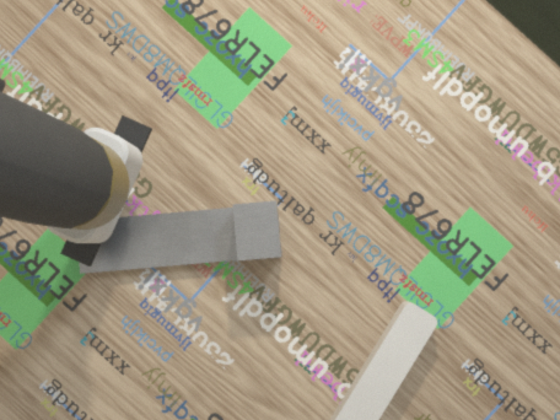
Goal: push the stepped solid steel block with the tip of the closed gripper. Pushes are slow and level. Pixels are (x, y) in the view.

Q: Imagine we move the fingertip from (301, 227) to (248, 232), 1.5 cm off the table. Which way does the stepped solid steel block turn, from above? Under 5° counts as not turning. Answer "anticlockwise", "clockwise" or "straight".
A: straight
